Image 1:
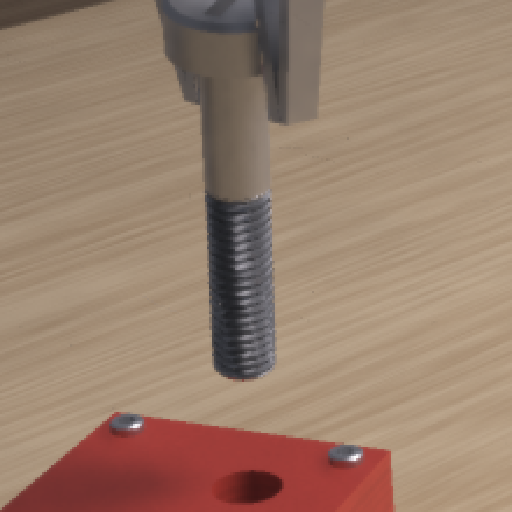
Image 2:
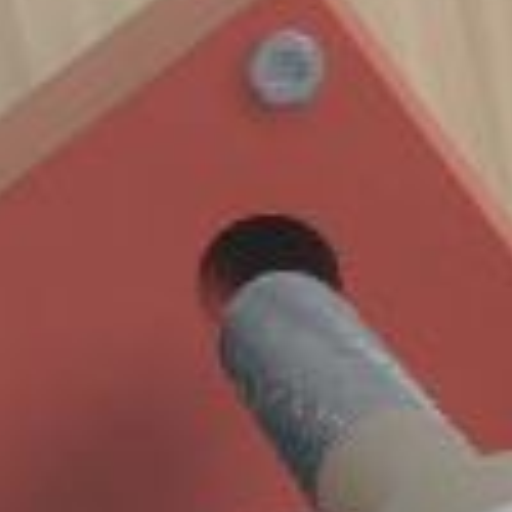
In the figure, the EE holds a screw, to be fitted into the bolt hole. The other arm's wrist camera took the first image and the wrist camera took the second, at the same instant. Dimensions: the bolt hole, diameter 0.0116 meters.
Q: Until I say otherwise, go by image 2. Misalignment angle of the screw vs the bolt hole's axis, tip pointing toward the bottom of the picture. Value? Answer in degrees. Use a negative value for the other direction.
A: -1

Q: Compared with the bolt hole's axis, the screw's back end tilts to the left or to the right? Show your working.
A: Tip at [281, 335]
30 mm back along its center line: [389, 475]
If it were straight, that would be at [302, 469]
The difference has a component of 87.8 px to the right
At about 16.68 px/mm, that's 87.8 / 16.68 = 5.3 mm
Its back end leans asin(5.3 / 30) = 10° that way, so its tip points to the left
=> right

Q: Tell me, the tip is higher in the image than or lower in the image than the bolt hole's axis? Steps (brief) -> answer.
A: Tip at [281, 335], bolt hole at [269, 284]
Gap along the axis ≈ 21.2 mm
Pushed straight in, it lands at [271, 264]
Its miss has a component of 20.3 px toward the top of the picture
Scale that way ≈ 12.24 px/mm
Offset = 20.3 / 12.24 = 1.7 mm
=> higher
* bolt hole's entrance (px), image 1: [247, 487]
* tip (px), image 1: [244, 364]
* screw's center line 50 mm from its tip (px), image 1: [233, 69]
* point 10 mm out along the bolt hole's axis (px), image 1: [241, 431]
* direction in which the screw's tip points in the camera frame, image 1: [-0.04, 0.78, 0.62]
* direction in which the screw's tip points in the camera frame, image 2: [-0.29, -0.31, 0.91]
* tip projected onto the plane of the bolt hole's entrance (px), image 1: [256, 484]

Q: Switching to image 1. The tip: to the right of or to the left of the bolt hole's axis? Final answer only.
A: right

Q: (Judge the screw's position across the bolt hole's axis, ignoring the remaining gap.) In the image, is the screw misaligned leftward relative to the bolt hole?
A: No
